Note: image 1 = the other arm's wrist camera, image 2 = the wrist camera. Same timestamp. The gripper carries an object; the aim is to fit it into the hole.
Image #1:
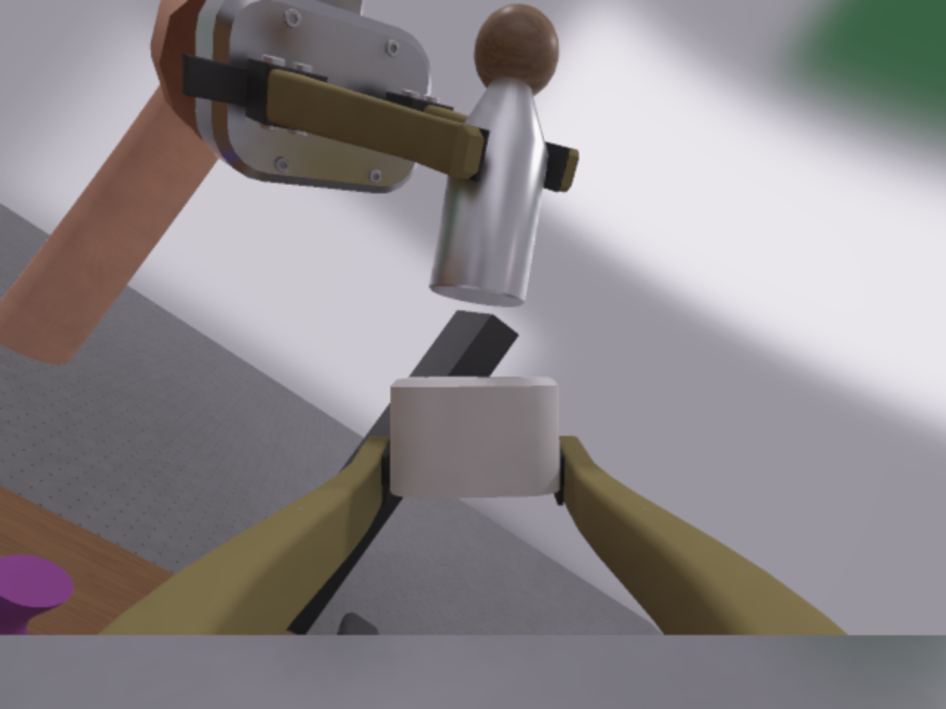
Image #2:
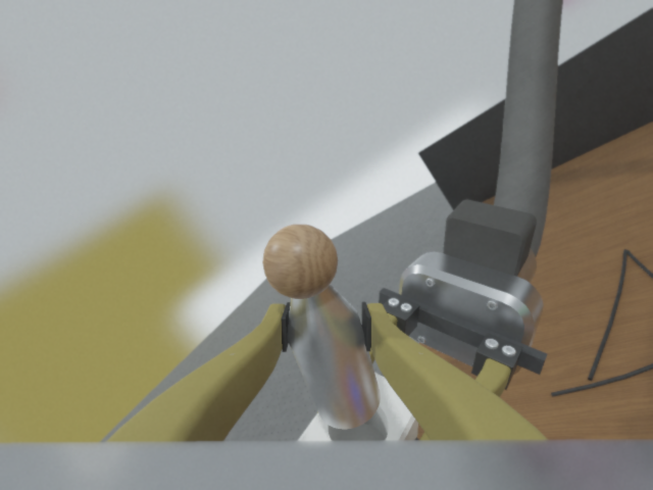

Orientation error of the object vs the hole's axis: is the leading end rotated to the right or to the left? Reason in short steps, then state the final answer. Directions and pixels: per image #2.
Leading end at (348, 399)
50 mm back along its center line: (307, 281)
If it were straight, that would be at (333, 289)
The difference has a component of 25.9 px to the left
At about 3.82 px/mm, that's 25.9 / 3.82 = 6.8 mm
Its back end leans asin(6.8 / 50) = 8° that way, so its leading end points to the right
So: right

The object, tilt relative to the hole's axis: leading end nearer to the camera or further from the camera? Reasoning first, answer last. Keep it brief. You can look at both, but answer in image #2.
Leading end at (348, 399)
50 mm back along its center line: (307, 281)
If it were straight, that would be at (333, 289)
The difference has a component of 13.3 px further from the camera
At about 2.56 px/mm, that's 13.3 / 2.56 = 5.2 mm
Its back end leans asin(5.2 / 50) = 6° that way, so its leading end points nearer to the camera
So: nearer

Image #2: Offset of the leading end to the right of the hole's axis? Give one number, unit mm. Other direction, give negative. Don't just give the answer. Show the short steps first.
Leading end at (348, 399), hole at (357, 425)
Gap along the axis ≈ 17.8 mm
Pushed straight in, it lands at (352, 427)
Its miss has a component of 5.8 px to the left
Scale that way ≈ 2.76 px/mm
Offset = 5.8 / 2.76 = 2.1 mm
So: -2.1

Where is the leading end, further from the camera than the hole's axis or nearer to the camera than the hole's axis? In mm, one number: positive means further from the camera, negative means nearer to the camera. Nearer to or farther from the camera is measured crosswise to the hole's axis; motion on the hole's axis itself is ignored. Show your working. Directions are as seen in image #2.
Image #2: leading end at (348, 399), hole at (357, 425)
Image #1: leading end at (476, 297), hole at (471, 377)
Let g be the gap along the axis, d the offset away from image #2's camera, and s the offset to the right in image #2
s ≈ -2.1 mm
In image #2 it looks 7.9 mm out along the axis: 0.47 g + 0.88 d + 0.01 s = 7.9
In image #1 it looks 17.8 mm out along the axis: 1.0 g - 0.01 d - 0.01 s = 17.8
Solving: g = 17.8 mm, d = -0.5 mm
So: -0.5

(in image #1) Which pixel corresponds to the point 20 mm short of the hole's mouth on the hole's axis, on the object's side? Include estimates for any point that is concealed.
(470, 286)

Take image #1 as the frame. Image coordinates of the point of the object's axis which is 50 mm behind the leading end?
(511, 81)

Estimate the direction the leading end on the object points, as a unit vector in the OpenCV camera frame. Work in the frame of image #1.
[-0.16, 0.99, -0.05]

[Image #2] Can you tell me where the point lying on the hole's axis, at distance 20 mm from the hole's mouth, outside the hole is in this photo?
(354, 393)

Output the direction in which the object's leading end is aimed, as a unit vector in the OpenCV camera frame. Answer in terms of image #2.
[0.25, 0.84, 0.49]

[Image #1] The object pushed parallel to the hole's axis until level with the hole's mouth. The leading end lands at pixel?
(476, 377)
